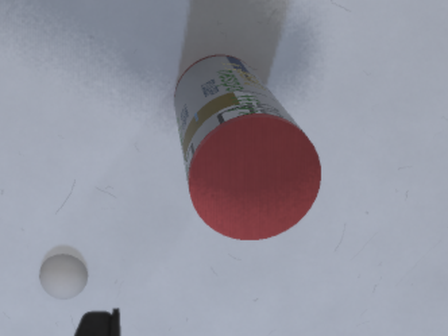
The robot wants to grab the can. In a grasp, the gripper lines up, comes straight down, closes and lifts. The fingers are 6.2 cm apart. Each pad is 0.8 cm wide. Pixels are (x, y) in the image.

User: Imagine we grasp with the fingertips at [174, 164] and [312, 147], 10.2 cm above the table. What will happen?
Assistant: It's held firmly, and lifts cleanly.
